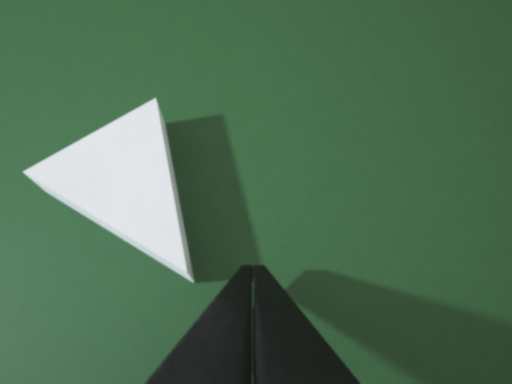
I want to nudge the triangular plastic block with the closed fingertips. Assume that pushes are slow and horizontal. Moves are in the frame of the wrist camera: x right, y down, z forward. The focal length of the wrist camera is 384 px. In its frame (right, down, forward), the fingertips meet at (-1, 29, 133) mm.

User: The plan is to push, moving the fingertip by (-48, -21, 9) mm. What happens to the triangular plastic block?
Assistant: It slides, and turns clockwise by about 40° (seen from above).
